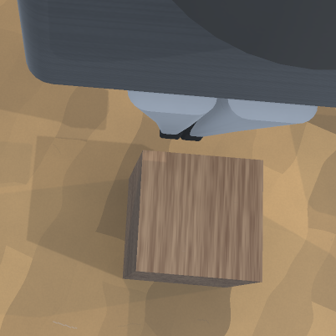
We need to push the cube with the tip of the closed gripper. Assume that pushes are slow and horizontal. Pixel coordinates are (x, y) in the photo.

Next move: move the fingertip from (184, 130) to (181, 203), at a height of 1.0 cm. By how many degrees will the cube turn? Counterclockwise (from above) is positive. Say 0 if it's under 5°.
0
